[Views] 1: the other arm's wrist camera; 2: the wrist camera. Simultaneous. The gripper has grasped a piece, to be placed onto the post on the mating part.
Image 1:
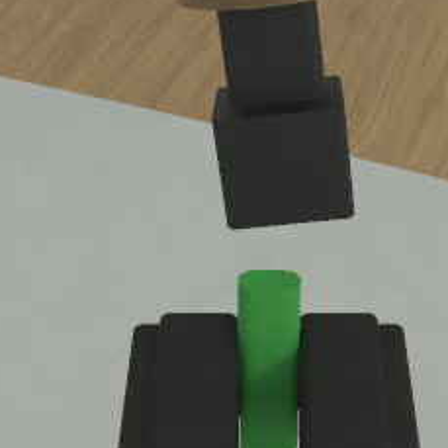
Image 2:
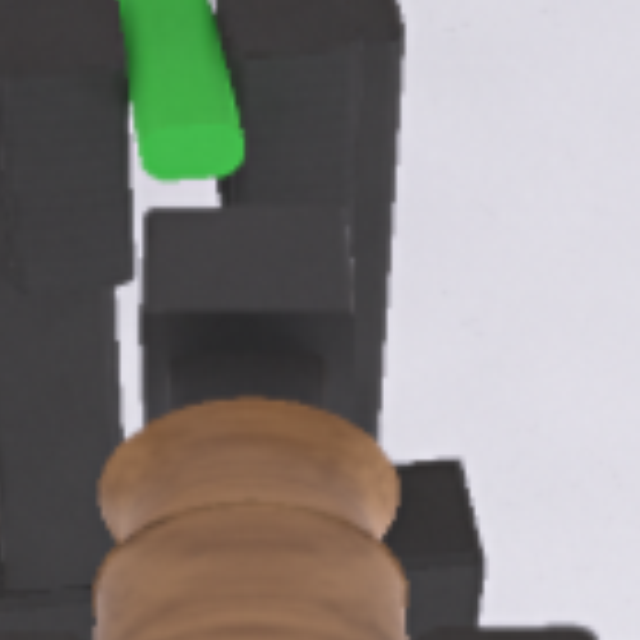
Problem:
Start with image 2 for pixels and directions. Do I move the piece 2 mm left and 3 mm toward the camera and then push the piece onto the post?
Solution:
No. Tilt the piece's rear end 6° right and 3° away from the camera, pivoting on its leading end. Then make that move, and push it straight on.
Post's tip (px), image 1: (269, 280)
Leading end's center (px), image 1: (290, 204)
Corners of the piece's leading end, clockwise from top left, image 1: (231, 190), (349, 178), (355, 219), (227, 231)
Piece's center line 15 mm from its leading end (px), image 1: (276, 82)
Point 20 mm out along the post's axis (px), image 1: (269, 132)
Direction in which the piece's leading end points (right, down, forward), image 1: [0.12, 0.88, 0.47]
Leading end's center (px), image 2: (246, 270)
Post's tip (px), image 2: (192, 152)
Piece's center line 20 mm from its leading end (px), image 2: (248, 441)
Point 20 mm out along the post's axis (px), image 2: (224, 311)
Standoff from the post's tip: 12 mm
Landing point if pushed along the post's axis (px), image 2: (225, 178)
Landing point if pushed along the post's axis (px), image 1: (289, 291)
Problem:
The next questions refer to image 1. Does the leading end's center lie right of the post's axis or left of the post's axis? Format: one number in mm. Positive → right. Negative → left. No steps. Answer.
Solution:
3
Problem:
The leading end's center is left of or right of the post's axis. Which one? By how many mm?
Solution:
Right, 3 mm
